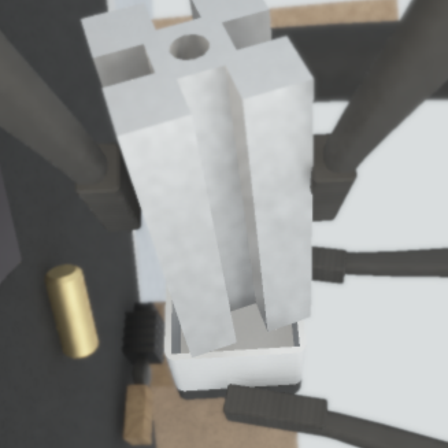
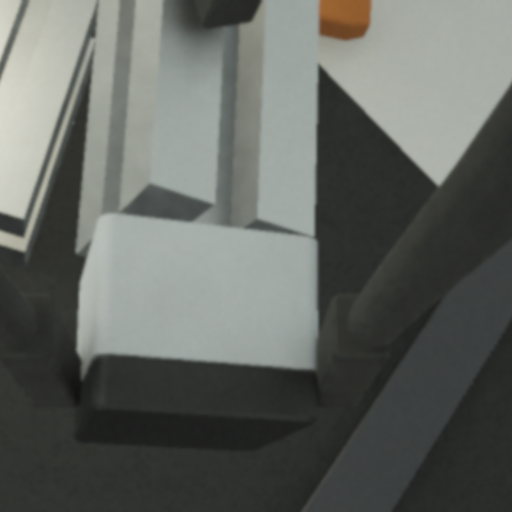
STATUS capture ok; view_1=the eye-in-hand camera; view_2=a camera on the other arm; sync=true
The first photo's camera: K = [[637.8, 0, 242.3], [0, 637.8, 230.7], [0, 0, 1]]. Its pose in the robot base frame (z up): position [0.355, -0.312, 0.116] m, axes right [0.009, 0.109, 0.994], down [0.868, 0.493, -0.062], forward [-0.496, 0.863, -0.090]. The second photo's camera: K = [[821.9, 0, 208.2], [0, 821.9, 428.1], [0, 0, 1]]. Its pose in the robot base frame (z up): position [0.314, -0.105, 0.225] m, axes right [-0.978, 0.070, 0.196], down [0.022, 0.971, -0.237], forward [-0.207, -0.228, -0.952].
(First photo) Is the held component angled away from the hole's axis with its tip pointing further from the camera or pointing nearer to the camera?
Nearer
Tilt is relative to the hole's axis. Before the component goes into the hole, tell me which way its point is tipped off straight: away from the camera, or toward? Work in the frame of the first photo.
Toward
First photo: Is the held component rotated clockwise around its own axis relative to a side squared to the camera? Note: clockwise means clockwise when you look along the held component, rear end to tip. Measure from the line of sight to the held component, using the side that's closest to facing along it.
No
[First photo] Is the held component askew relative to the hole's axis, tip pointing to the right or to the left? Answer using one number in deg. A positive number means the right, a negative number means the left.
2
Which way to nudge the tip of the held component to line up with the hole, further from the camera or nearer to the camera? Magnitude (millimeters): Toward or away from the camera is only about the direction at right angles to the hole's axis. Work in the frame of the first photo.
0.0 mm
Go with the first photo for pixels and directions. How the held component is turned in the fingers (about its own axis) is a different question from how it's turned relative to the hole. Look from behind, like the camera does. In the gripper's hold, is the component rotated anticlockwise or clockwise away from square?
It's rotated anticlockwise by 16 degrees.
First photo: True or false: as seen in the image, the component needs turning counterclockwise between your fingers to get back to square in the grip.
False
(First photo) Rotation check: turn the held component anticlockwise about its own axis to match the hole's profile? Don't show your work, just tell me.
No
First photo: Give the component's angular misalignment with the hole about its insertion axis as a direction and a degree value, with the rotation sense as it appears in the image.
anticlockwise 16 deg
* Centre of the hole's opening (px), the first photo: (232, 293)
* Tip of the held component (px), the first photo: (232, 286)
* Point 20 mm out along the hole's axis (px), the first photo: (228, 251)
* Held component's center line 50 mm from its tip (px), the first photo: (207, 147)
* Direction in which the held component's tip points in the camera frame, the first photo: [0.08, 0.59, 0.80]
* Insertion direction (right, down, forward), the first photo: [0.04, 0.56, 0.83]
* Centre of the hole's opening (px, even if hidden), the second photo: (189, 265)
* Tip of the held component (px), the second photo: (190, 245)
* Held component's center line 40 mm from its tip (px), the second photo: (202, 42)
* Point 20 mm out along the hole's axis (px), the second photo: (192, 156)
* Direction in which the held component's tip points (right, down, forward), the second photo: [-0.05, 0.97, -0.22]
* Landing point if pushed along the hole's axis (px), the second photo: (189, 265)
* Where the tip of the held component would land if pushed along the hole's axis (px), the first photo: (233, 293)
